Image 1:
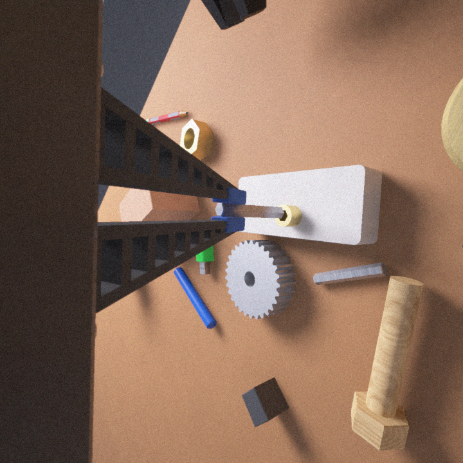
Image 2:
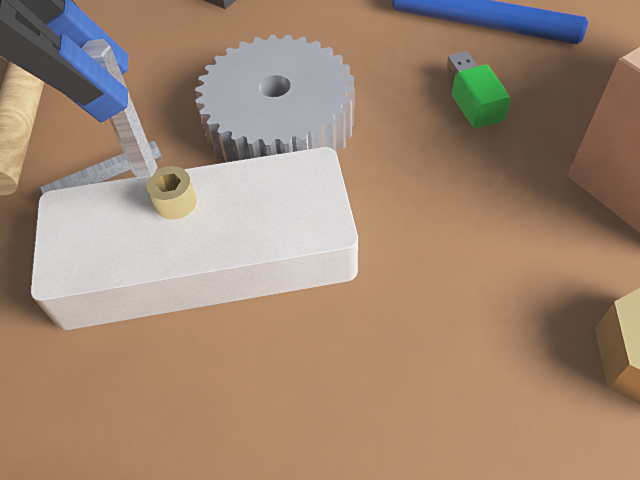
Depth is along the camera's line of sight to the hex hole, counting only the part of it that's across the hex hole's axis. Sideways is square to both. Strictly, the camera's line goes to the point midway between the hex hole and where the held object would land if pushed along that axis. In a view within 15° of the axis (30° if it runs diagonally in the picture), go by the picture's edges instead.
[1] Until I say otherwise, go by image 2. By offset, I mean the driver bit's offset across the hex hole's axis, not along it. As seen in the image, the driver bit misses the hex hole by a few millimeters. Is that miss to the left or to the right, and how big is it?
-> To the left, 4.9 mm
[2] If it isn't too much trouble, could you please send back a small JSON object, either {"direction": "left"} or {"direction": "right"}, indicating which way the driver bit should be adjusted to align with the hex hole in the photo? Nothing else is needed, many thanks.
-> {"direction": "right"}
